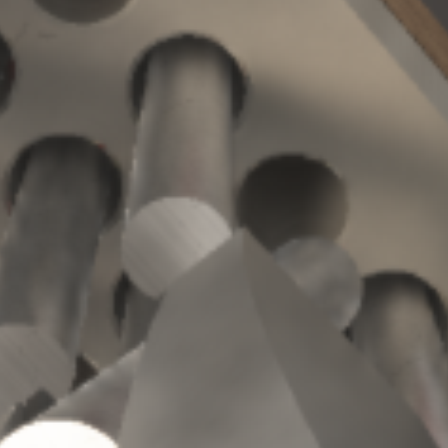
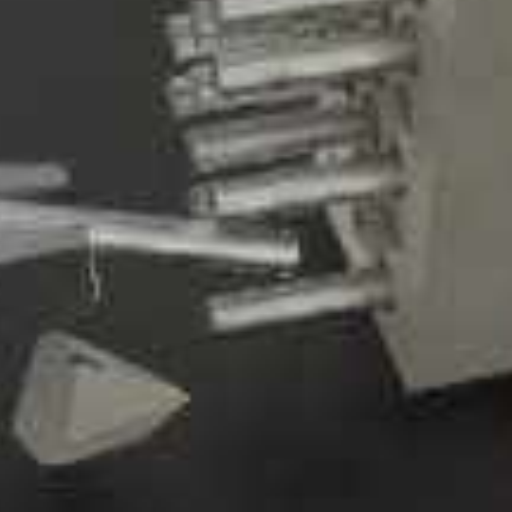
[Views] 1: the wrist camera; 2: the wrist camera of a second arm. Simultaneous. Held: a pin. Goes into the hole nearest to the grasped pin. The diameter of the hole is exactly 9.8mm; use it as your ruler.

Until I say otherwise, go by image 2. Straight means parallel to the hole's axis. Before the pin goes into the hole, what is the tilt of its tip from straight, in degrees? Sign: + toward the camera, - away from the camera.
-15°
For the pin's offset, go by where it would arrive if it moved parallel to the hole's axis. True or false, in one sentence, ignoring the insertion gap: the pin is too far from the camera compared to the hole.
False, it is not too far from the camera.
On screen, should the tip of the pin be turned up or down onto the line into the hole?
up
